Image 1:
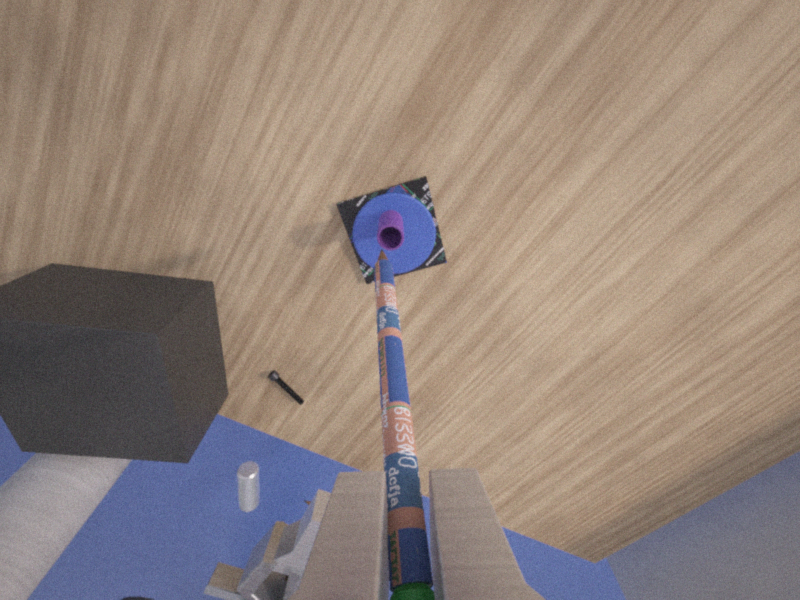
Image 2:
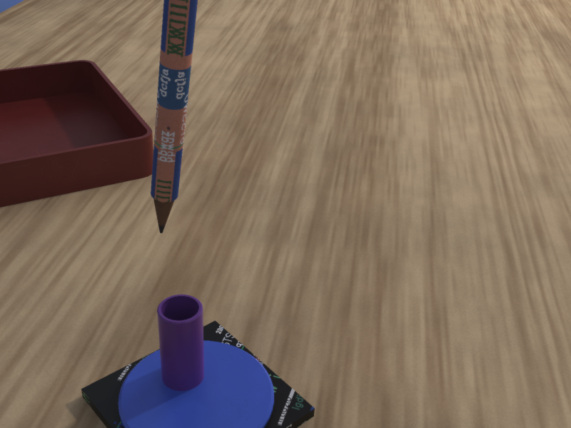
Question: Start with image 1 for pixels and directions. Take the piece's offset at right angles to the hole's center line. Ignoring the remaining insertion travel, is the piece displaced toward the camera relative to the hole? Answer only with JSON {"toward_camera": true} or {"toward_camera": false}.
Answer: {"toward_camera": true}
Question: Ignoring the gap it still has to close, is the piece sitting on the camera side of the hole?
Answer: Yes
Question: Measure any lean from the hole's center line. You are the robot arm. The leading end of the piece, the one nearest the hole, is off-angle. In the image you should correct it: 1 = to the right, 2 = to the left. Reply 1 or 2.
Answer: 1
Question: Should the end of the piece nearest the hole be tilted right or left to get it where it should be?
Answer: right
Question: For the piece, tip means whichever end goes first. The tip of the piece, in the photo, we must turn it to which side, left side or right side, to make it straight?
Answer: right
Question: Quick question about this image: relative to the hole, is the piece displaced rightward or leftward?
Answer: It's displaced leftward.
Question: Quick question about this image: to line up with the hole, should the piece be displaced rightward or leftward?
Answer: It should be displaced rightward.
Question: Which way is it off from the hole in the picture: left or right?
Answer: Left
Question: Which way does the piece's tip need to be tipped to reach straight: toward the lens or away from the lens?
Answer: Away from the lens, by 9°.
